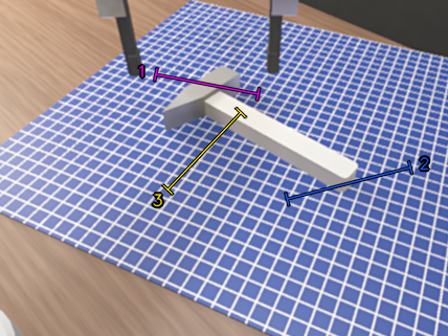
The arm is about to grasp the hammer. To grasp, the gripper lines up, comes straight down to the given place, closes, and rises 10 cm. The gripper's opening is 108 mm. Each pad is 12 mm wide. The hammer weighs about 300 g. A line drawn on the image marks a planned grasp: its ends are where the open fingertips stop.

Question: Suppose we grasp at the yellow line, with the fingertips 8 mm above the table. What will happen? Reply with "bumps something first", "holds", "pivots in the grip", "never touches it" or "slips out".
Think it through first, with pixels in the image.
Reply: Open fingertips: (167, 189) and (240, 112)
Way in: a finger hits the hammer at (246, 106).
Answer: bumps something first
